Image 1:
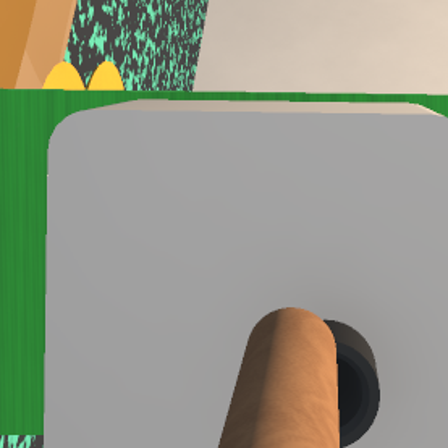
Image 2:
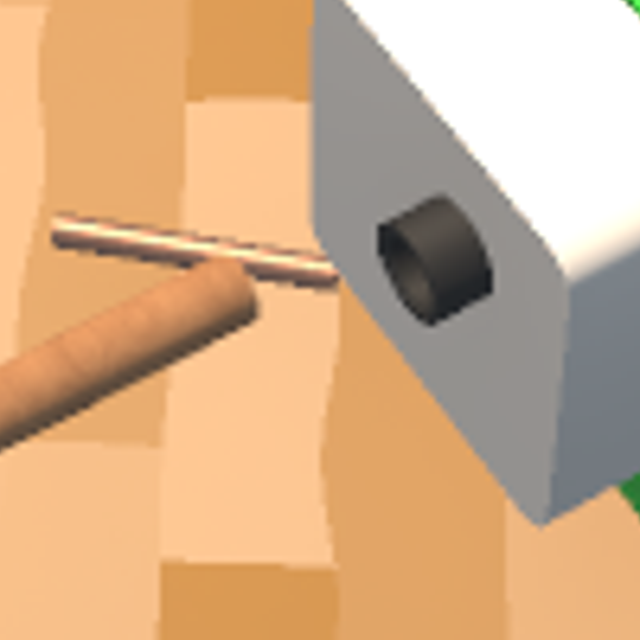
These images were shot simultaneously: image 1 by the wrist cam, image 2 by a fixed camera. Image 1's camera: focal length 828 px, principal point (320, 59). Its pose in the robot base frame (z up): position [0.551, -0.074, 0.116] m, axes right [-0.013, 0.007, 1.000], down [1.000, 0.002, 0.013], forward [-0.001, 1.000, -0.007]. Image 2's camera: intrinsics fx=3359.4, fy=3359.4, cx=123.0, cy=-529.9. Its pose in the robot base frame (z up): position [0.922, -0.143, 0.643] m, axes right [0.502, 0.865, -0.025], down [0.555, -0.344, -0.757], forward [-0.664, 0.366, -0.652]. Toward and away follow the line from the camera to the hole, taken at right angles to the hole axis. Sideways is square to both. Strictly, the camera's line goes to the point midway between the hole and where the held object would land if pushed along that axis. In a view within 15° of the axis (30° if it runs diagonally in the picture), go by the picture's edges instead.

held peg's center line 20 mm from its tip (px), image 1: (284, 405)
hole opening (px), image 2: (407, 274)
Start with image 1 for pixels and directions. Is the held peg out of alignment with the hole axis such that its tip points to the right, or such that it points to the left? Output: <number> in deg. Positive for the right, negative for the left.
0.0
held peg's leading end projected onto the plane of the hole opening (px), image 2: (356, 227)
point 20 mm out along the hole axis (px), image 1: (324, 444)
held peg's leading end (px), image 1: (291, 352)
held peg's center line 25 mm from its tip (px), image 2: (126, 344)
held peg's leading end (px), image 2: (240, 286)
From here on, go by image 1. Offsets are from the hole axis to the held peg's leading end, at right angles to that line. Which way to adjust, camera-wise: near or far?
Far.
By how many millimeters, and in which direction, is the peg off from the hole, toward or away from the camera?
17.0 mm toward the camera
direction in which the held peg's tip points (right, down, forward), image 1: [0.01, 0.00, 1.00]
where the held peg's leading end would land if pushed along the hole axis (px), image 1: (297, 303)
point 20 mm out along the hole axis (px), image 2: (317, 320)
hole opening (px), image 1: (324, 395)
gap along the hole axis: 2.61 cm
